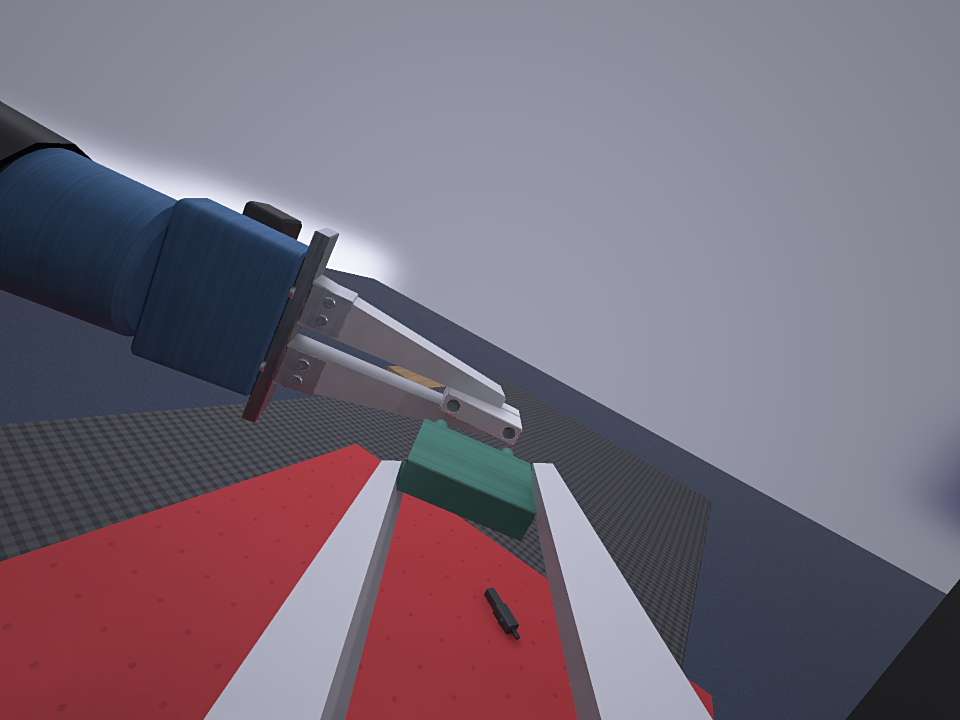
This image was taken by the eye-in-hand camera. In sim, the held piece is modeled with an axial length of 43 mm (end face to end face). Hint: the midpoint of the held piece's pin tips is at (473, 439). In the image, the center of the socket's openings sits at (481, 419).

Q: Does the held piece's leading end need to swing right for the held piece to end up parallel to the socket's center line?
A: no
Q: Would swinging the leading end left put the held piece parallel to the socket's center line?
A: yes
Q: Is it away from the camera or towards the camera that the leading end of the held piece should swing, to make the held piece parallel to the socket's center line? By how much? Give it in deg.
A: towards, 1.0 deg
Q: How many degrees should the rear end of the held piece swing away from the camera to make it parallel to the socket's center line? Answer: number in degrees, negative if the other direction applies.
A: 1.0
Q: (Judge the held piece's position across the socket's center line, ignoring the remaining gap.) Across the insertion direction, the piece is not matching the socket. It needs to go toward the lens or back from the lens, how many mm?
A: Back from the lens, 1.9 mm.
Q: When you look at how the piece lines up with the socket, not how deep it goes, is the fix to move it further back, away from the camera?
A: Yes
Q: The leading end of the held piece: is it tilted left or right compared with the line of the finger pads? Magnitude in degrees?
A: right, 3.6 deg
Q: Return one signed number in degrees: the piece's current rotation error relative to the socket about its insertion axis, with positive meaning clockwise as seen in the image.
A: -3.8
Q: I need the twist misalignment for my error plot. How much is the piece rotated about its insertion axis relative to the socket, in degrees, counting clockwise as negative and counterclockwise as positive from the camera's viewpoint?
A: 3.8°
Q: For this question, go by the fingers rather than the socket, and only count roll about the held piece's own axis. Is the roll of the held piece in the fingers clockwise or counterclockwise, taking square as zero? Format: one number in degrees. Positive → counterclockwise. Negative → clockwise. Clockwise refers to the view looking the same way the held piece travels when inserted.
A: -22.5
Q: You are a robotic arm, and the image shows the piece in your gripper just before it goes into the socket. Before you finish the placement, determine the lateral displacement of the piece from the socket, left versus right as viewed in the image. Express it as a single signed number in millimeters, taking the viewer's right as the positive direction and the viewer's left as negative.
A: -2.7 mm
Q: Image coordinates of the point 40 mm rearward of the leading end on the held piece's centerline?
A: (466, 496)
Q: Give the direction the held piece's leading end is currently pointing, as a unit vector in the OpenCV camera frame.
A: [0.05, -0.26, 0.97]
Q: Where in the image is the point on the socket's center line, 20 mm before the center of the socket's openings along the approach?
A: (480, 440)
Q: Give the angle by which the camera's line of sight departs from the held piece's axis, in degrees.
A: 25.4 deg
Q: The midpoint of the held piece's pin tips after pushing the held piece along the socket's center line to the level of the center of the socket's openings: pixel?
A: (475, 415)
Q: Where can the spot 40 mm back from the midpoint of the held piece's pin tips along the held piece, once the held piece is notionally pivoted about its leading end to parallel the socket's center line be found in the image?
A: (470, 498)
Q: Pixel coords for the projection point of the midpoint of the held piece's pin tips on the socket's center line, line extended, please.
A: (480, 443)
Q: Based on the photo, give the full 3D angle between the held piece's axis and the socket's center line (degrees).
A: 2.3 deg
